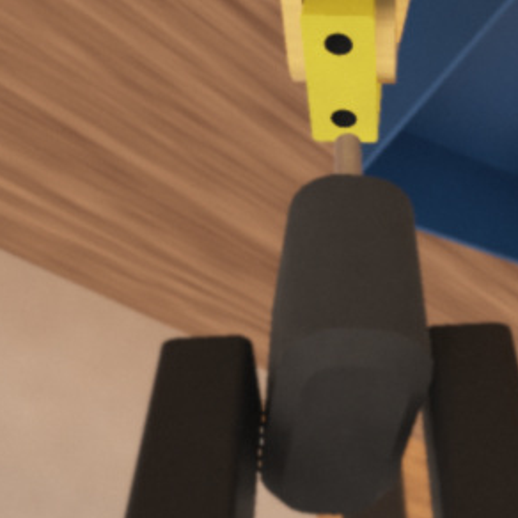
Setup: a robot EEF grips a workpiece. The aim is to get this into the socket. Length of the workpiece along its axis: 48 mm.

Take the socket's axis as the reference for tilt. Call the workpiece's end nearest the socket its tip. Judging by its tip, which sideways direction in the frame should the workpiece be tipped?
Right
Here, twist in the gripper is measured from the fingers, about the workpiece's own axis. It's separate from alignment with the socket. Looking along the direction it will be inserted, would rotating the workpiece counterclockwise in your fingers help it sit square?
Yes
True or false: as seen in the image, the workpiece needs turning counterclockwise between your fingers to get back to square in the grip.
True
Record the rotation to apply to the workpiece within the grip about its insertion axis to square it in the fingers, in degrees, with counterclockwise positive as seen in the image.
+12°
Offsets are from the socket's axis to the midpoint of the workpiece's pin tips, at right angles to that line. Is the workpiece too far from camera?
Yes
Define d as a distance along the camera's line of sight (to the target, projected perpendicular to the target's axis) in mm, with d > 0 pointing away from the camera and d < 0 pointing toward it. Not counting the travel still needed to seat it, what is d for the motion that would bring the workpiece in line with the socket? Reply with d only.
-1.8
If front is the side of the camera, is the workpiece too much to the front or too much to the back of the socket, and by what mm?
Too much to the back, 1.8 mm.
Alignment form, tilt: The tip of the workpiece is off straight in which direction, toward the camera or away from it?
The tip is off straight by 11° away from the camera.
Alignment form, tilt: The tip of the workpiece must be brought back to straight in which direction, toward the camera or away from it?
The tip must be brought back 11° toward the camera.
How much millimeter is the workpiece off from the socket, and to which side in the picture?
1.7 mm to the right
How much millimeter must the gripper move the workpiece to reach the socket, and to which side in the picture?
1.7 mm to the left
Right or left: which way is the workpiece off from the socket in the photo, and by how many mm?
Right, 1.7 mm
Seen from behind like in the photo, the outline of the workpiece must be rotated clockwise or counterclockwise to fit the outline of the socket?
counterclockwise
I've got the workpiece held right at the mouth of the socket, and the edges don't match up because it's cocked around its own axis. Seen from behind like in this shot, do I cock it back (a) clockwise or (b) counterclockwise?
b
